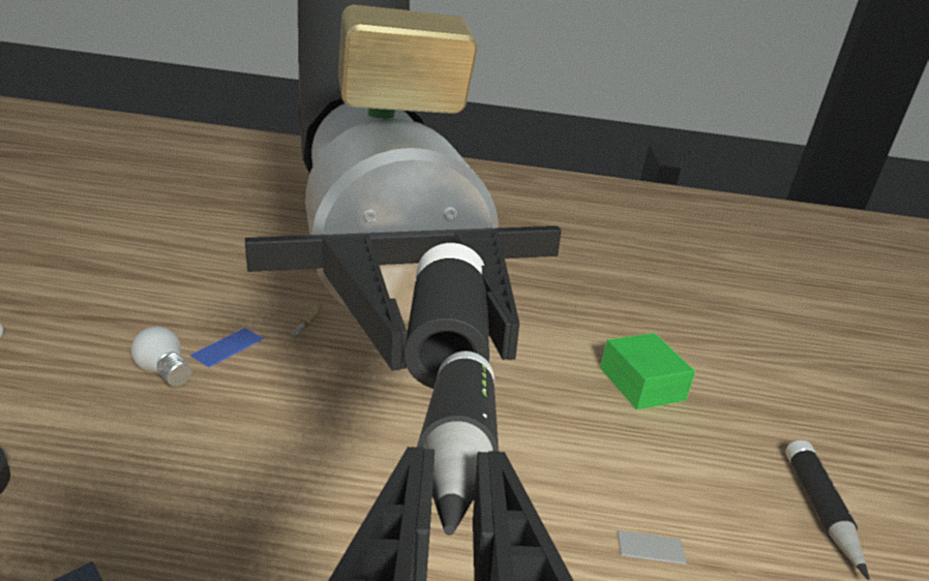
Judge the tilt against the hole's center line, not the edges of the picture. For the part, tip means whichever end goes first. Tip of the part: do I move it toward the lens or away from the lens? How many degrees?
Toward the lens, 21°
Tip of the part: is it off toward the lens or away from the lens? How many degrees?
Away from the lens, 21°
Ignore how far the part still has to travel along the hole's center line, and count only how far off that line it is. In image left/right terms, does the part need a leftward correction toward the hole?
Yes
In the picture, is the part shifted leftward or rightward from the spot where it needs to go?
It's shifted rightward.
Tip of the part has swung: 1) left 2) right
2
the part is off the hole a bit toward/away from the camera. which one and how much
toward, 1 mm
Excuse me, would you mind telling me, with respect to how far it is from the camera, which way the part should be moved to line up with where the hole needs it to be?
Farther from the camera
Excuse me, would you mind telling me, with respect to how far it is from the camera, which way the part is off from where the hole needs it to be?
Too near the camera
